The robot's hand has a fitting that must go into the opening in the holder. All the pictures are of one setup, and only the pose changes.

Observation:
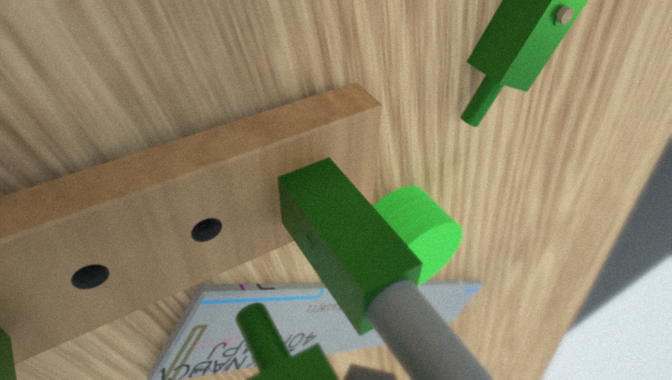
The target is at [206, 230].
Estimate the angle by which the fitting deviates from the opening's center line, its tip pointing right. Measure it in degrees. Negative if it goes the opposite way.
2

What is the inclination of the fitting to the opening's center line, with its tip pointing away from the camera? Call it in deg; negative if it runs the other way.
1

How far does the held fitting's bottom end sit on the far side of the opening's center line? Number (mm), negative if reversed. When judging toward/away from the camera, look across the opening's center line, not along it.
0

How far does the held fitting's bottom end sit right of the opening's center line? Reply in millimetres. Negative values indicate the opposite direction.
0
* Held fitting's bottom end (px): [250, 313]
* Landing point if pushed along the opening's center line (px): [206, 230]

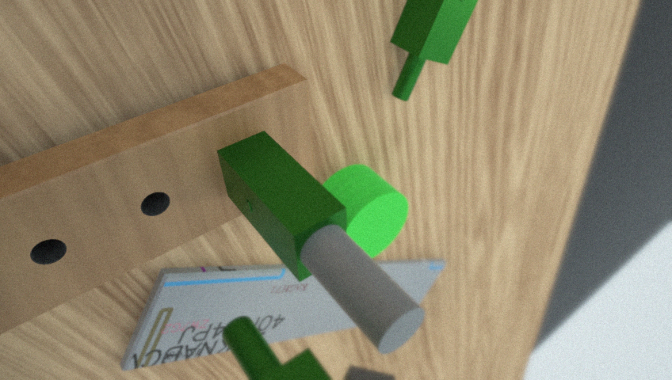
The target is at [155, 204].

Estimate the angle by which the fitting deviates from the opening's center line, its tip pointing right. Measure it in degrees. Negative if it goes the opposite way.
0

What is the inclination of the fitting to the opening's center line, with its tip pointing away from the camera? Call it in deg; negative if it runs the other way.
0

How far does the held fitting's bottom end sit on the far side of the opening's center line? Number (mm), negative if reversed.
0
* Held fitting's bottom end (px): [236, 327]
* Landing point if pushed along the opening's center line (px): [155, 204]

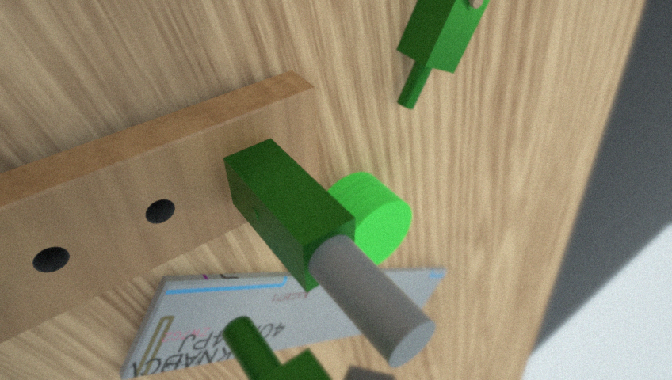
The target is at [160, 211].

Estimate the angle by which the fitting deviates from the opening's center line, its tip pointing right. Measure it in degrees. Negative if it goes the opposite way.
0

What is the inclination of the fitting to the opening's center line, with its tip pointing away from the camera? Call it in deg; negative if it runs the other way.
0

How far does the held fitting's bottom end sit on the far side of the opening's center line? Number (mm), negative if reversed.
0

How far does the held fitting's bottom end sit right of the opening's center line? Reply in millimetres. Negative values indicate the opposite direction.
0
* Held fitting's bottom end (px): [236, 327]
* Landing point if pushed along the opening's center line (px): [160, 211]

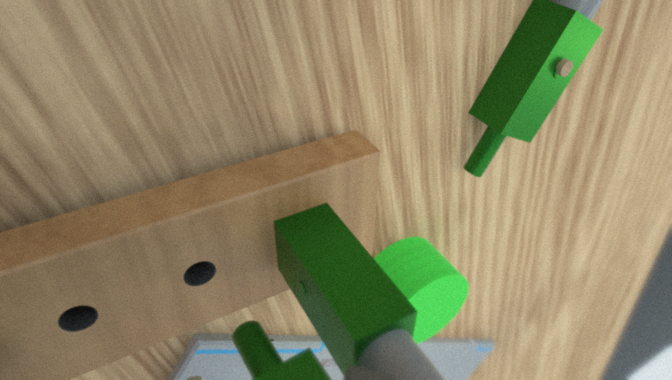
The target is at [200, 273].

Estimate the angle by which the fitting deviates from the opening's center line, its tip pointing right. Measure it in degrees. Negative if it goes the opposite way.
-3

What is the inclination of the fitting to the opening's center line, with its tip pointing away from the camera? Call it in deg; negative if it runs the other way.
4

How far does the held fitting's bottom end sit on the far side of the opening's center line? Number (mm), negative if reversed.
1

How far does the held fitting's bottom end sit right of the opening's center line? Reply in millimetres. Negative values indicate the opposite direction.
2
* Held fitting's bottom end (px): [246, 332]
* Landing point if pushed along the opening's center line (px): [217, 272]

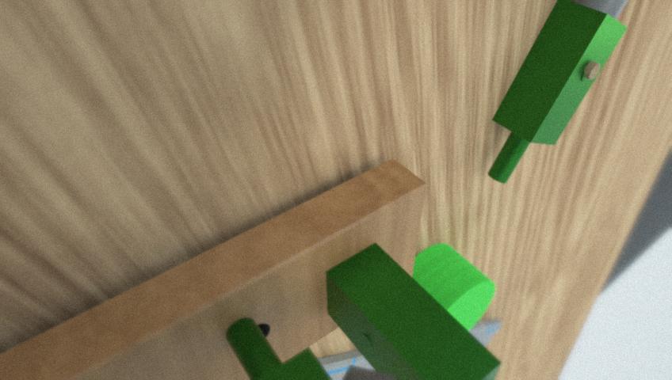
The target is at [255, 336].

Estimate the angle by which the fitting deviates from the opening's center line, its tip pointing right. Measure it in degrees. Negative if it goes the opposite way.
1

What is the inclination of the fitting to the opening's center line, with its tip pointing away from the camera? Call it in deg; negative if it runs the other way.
3

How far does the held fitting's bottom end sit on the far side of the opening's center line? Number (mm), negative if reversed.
-4

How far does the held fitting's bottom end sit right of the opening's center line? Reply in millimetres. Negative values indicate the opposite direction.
-1
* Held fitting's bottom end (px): [239, 329]
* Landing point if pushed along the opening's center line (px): [239, 327]

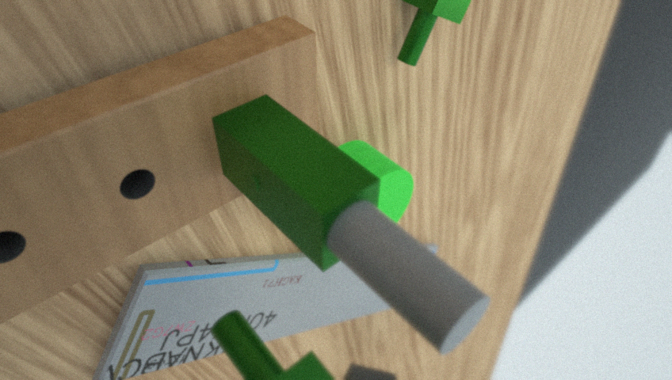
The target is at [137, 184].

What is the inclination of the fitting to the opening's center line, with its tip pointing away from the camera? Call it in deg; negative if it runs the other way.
-9

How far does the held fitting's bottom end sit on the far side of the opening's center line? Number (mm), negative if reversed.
8
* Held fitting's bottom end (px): [225, 321]
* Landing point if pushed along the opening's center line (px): [150, 225]

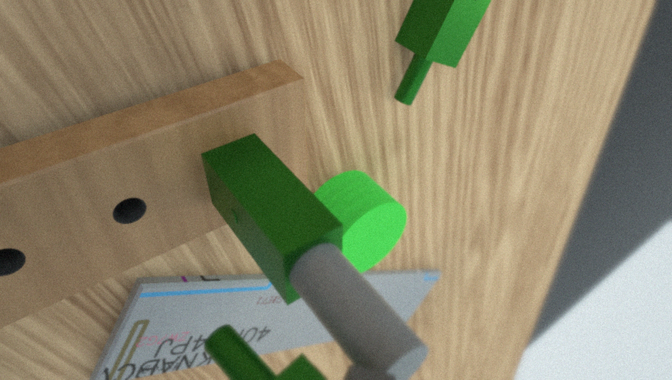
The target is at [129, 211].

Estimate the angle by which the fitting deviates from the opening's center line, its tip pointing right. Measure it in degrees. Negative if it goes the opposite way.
-9

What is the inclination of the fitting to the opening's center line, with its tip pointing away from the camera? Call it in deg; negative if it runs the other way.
-5

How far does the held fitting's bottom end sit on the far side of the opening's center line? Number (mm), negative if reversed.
3

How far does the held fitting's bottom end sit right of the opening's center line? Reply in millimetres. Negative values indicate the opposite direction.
2
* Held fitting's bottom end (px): [217, 337]
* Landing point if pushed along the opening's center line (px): [148, 219]

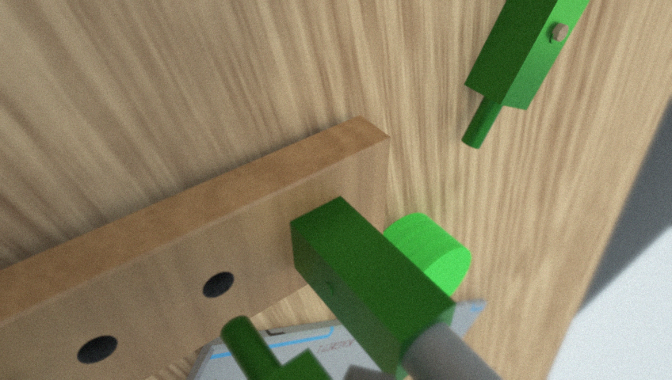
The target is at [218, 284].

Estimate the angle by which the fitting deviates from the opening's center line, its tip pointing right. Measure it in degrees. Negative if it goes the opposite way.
-1

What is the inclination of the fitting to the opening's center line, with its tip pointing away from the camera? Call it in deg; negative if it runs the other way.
-1

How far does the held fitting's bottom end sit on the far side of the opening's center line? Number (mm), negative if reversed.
-1

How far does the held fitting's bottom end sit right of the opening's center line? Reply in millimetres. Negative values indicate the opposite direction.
-1
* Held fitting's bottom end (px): [234, 327]
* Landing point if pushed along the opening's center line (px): [208, 287]
